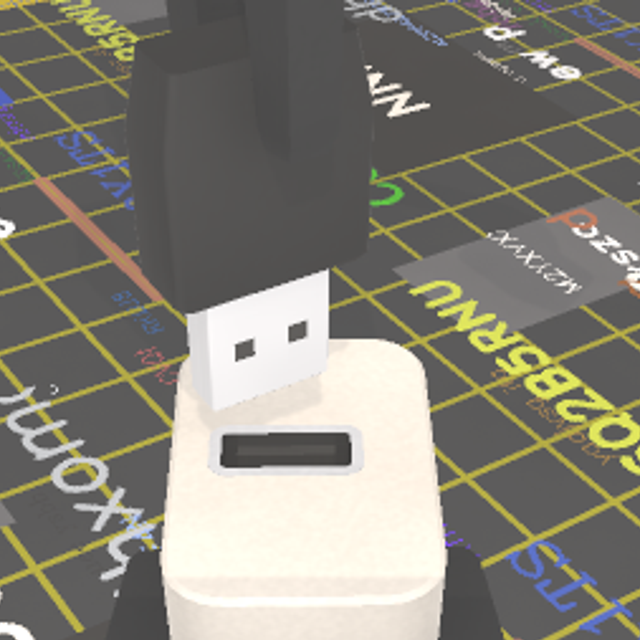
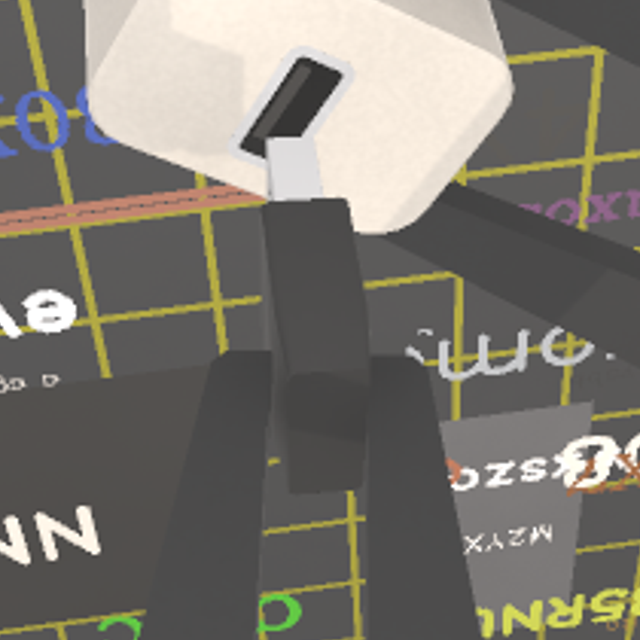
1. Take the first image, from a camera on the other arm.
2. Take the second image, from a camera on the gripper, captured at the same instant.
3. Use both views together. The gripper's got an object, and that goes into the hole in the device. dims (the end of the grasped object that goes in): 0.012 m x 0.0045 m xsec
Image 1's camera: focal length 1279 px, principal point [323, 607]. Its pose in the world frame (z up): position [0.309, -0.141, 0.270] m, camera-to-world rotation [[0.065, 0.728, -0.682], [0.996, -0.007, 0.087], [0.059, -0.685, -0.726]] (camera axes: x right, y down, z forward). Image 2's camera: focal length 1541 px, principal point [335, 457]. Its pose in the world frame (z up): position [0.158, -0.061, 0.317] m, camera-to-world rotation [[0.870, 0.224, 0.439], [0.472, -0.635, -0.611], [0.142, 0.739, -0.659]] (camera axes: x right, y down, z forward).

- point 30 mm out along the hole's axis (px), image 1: [279, 160]
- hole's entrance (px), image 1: [286, 450]
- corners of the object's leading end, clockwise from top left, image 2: [265, 136], [313, 133], [311, 229], [266, 232]
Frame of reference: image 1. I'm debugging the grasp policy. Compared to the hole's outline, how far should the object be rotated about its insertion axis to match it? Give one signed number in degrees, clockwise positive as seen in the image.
29.9°
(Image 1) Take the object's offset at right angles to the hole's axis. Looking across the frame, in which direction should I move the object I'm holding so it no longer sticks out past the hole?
To the right.
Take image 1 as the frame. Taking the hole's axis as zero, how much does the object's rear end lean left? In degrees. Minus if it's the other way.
0.0
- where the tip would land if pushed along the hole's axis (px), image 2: [280, 127]
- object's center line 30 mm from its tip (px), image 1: [247, 54]
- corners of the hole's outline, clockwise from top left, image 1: [221, 433], [350, 432], [352, 466], [219, 468]
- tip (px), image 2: [289, 184]
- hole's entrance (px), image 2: [290, 111]
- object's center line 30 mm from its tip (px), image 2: [325, 421]
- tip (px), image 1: [260, 379]
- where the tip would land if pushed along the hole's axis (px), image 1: [263, 451]
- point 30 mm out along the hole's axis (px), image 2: [325, 331]
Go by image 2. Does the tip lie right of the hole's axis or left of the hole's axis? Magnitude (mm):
left, 1.2 mm
